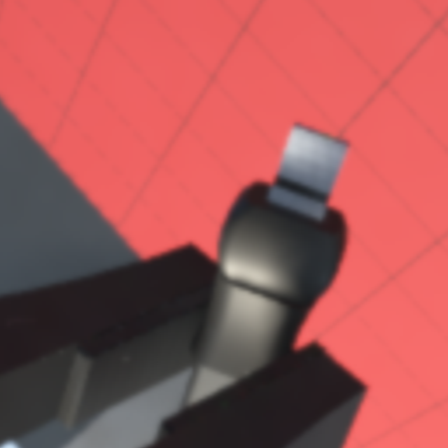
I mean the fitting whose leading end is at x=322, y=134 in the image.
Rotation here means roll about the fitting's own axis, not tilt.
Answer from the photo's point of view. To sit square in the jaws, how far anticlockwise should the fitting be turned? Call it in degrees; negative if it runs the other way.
-29.0
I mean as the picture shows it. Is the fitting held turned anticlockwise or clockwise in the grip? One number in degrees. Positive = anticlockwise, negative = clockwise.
+29.0
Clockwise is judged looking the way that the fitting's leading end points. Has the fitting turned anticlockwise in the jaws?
No
